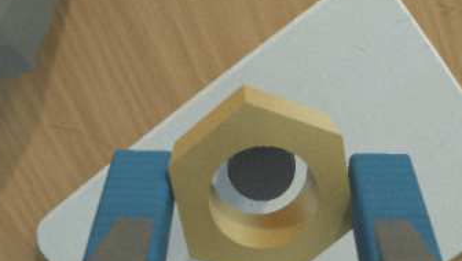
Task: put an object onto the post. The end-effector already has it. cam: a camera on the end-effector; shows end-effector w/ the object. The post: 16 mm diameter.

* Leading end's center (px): [258, 169]
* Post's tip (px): [261, 170]
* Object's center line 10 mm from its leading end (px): [262, 190]
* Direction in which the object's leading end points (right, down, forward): [-0.11, -0.25, 0.96]
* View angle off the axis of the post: 20 degrees
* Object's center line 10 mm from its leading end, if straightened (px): [258, 191]
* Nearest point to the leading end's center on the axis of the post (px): [262, 238]
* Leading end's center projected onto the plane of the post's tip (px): [259, 115]

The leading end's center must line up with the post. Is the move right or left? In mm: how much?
Right, 0.5 mm

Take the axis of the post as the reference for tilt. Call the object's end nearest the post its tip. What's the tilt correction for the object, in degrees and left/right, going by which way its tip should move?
3° right

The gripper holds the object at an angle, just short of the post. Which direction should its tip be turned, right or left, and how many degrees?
Right, 3 degrees

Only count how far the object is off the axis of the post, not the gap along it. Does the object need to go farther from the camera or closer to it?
Farther from the camera, by 12.9 mm.

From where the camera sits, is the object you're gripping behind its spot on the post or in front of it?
In front
